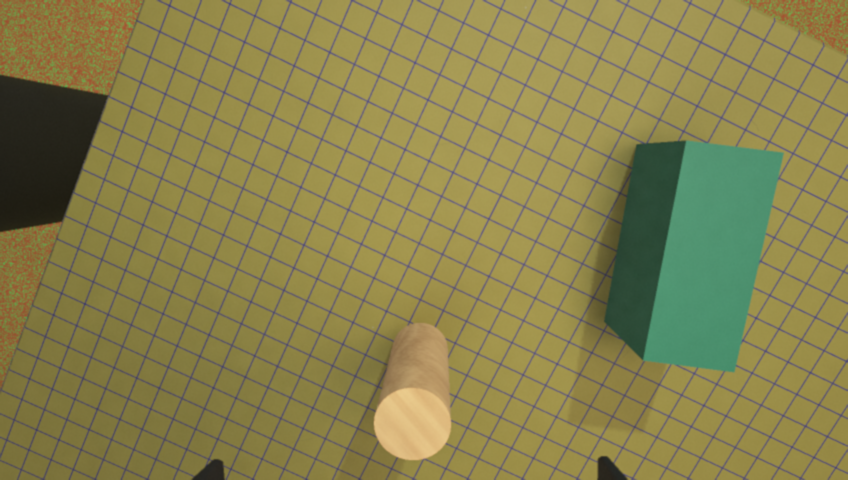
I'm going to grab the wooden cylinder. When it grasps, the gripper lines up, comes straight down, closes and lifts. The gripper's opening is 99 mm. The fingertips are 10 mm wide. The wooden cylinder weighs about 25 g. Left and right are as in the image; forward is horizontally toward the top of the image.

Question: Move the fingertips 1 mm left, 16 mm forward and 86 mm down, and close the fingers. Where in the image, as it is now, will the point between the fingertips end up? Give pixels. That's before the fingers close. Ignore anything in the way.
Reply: (418, 317)

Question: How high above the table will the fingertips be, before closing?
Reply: 32 mm

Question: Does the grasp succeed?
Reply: No.

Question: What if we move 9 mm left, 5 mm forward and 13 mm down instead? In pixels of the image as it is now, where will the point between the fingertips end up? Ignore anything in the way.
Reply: (380, 430)

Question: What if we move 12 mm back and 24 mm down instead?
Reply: (413, 466)

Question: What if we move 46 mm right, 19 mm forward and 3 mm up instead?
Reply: (591, 412)

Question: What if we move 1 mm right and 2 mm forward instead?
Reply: (411, 466)

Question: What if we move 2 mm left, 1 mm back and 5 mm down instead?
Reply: (401, 464)
